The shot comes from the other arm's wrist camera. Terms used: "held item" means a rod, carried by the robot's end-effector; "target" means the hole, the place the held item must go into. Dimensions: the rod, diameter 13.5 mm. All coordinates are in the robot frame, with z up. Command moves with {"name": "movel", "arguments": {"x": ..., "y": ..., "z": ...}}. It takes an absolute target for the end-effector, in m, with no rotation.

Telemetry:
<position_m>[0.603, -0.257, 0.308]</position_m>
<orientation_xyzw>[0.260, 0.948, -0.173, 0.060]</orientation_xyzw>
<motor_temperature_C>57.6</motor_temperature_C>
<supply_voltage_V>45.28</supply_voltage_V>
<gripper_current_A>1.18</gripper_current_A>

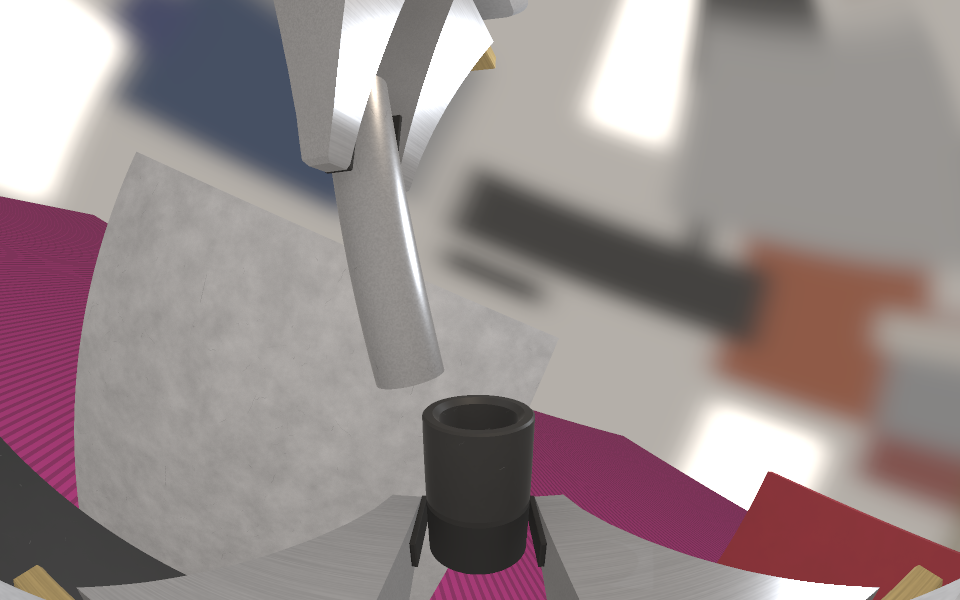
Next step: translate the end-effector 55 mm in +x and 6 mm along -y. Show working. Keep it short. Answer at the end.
Now at [0.603, -0.257, 0.308]
Move by [0.055, -0.006, 0.000]
x: 0.603 + 0.055 = 0.658
y: -0.257 - 0.006 = -0.263
z: 0.308 + 0.000 = 0.308
So: {"name": "movel", "arguments": {"x": 0.658, "y": -0.263, "z": 0.308}}
